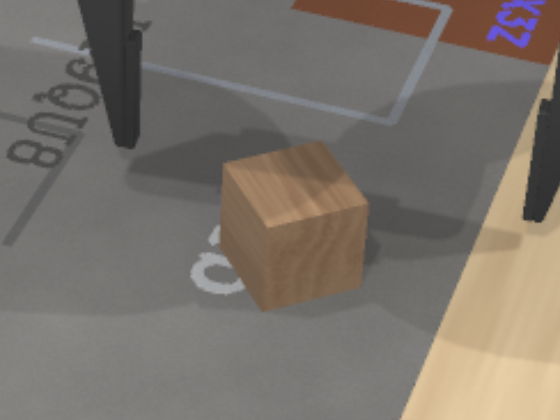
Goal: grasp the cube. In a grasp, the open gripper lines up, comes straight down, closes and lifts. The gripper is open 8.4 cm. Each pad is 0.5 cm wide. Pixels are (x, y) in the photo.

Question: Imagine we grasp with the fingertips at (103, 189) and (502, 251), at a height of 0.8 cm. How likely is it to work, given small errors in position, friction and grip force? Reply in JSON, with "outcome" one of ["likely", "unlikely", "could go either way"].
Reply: {"outcome": "could go either way"}
